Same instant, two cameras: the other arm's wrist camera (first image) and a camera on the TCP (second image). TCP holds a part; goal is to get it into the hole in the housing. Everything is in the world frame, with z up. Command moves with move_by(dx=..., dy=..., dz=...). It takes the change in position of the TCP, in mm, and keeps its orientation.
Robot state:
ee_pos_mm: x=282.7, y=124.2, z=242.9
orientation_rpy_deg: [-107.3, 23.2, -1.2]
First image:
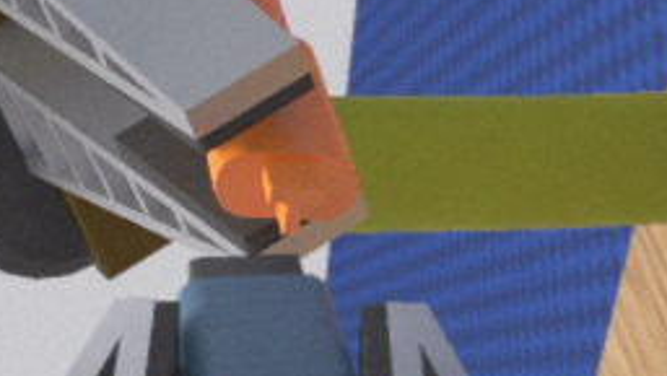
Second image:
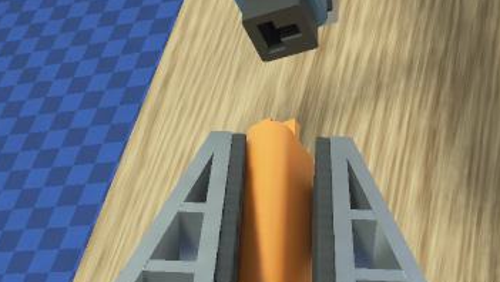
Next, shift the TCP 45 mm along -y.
move_by(dx=0.0, dy=-45.0, dz=0.0)
